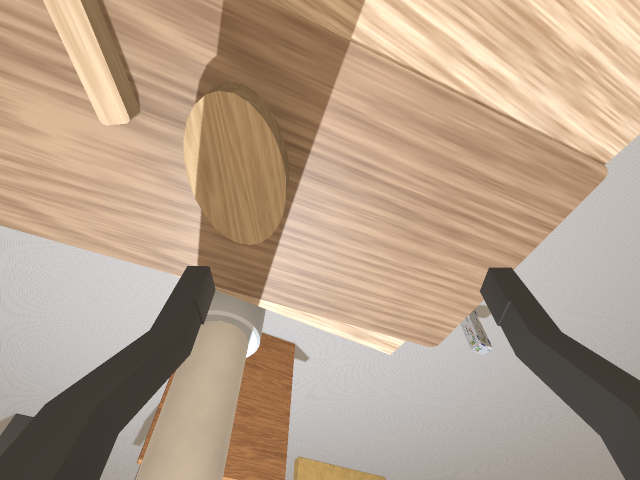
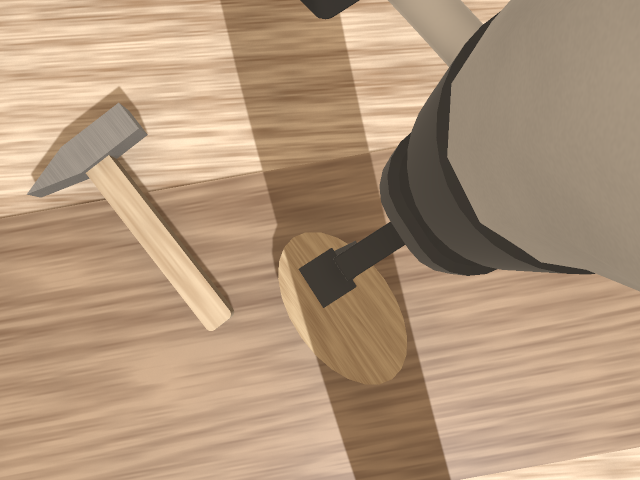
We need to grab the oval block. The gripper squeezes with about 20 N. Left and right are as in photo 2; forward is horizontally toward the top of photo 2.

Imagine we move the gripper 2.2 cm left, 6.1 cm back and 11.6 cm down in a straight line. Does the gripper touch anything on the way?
No
